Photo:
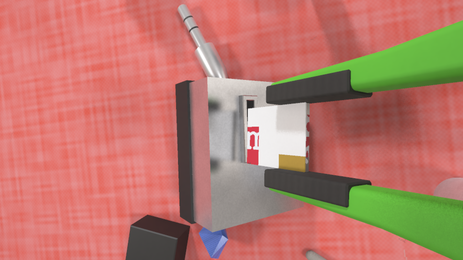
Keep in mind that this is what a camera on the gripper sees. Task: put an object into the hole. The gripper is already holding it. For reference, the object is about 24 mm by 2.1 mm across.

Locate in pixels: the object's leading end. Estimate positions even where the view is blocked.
[249, 136]
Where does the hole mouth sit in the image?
[251, 128]
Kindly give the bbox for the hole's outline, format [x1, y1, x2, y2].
[246, 100, 255, 157]
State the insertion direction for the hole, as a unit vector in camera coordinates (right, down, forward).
[-0.56, 0.00, 0.83]
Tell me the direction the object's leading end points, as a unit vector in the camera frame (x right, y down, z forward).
[-0.58, 0.01, 0.82]
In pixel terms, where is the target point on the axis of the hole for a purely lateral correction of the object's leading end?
[255, 128]
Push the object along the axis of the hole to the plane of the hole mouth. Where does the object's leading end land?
[245, 135]
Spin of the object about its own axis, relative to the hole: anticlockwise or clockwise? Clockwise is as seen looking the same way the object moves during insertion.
Clockwise
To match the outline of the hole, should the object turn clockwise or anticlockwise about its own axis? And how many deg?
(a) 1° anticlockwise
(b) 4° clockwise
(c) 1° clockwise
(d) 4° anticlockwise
d
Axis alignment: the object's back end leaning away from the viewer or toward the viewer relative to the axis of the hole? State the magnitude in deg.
Away, 1°
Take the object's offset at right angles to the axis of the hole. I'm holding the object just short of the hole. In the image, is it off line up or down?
down
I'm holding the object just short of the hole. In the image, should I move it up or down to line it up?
up
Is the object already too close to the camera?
Yes
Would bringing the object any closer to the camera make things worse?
Yes
